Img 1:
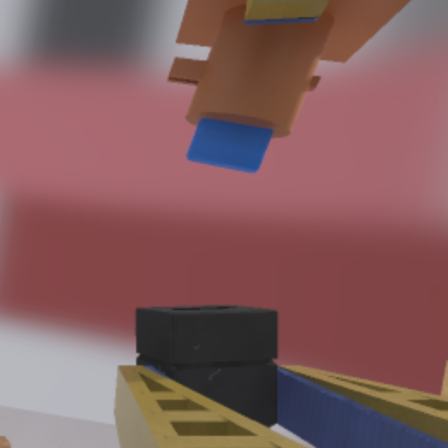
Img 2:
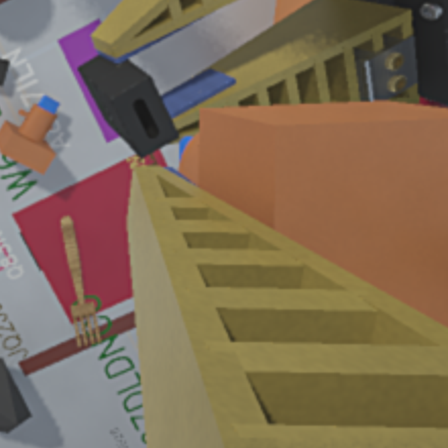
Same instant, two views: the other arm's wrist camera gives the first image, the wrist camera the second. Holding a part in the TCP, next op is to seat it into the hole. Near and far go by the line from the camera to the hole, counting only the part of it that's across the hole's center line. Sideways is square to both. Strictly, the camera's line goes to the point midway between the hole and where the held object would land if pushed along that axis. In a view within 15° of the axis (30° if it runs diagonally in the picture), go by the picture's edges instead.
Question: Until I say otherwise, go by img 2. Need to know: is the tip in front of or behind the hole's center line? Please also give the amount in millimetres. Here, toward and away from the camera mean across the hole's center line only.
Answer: 8.6 mm in front
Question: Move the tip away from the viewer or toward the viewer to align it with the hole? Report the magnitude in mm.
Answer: 8.6 mm away
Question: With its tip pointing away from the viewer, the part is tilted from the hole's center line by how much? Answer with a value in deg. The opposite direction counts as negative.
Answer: 16
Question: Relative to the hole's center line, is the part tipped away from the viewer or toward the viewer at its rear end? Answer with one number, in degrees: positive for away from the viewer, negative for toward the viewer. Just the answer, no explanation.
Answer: -16
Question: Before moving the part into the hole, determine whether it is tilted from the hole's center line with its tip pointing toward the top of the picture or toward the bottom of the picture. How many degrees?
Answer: 11° down
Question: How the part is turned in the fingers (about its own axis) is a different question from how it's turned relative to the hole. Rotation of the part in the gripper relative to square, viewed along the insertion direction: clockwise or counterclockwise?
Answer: Counterclockwise
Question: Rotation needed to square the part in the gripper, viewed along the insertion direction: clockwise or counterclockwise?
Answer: Clockwise
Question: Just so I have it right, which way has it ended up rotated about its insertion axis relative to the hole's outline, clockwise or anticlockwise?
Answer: Clockwise
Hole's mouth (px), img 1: (203, 308)
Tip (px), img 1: (220, 165)
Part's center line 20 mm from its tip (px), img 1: (255, 73)
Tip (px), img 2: (186, 167)
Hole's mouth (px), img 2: (146, 119)
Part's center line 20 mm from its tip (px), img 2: (245, 192)
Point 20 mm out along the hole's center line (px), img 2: (188, 156)
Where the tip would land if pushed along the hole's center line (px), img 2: (121, 106)
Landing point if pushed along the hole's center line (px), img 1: (220, 305)
